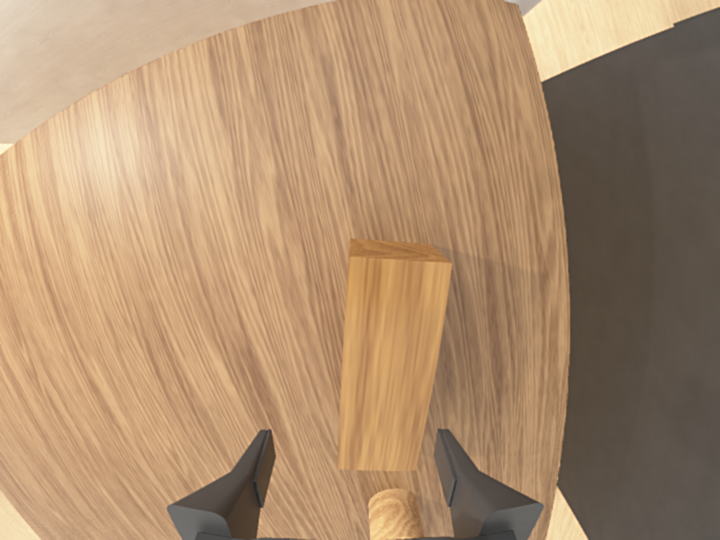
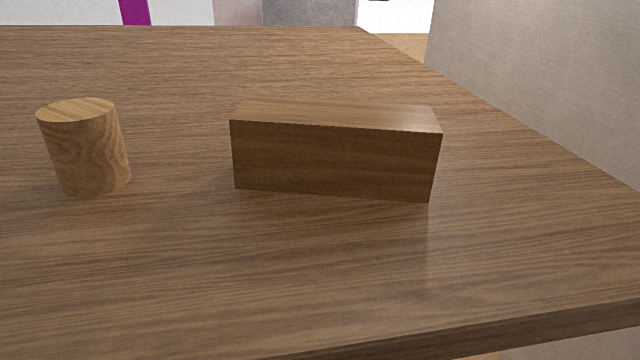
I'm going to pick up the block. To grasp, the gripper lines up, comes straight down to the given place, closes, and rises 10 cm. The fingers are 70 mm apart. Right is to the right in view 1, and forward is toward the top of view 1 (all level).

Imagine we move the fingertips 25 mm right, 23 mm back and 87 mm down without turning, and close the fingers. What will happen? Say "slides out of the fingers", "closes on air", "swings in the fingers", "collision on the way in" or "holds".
closes on air

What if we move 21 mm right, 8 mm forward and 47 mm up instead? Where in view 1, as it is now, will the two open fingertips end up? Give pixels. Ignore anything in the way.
(311, 519) and (521, 503)

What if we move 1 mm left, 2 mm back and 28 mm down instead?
(283, 410) and (423, 410)
